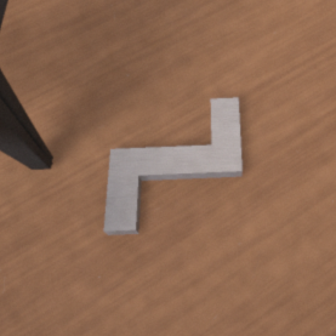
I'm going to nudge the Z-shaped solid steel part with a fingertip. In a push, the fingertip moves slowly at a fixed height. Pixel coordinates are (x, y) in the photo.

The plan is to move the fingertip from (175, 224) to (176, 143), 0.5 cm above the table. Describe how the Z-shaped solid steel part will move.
It slides along with almost no turn.
